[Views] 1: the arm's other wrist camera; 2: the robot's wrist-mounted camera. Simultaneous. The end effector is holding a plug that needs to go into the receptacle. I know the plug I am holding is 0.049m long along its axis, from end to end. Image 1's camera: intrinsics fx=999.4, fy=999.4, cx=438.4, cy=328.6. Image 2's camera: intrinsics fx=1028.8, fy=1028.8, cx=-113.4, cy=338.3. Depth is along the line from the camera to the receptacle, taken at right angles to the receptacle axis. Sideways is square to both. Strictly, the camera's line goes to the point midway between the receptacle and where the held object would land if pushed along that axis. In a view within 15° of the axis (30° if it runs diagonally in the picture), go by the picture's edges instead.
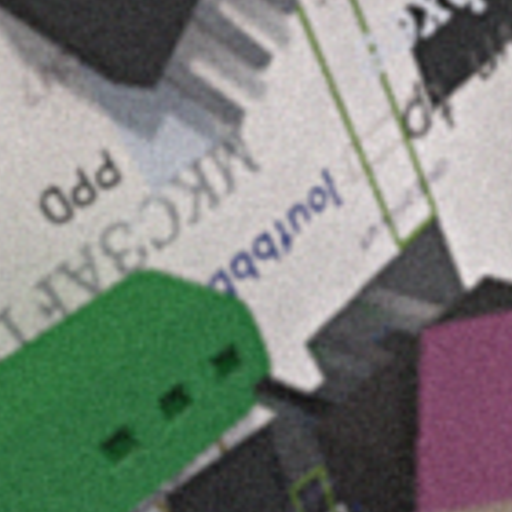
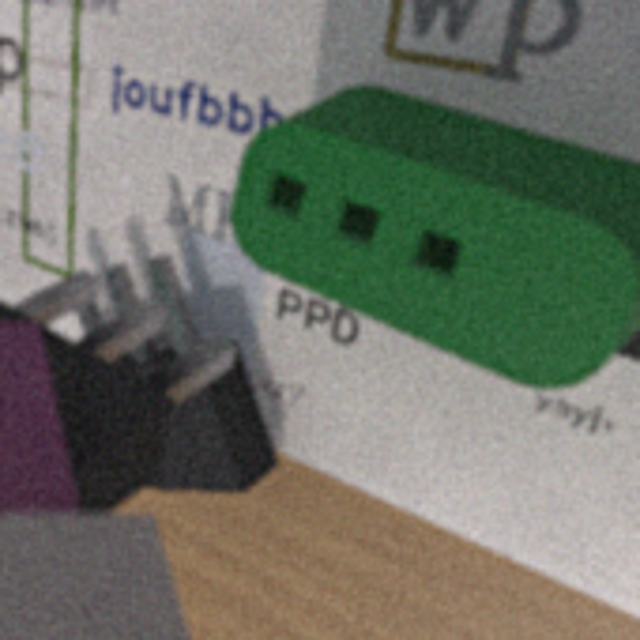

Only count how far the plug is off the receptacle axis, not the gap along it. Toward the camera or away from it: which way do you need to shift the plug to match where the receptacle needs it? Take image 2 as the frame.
Toward
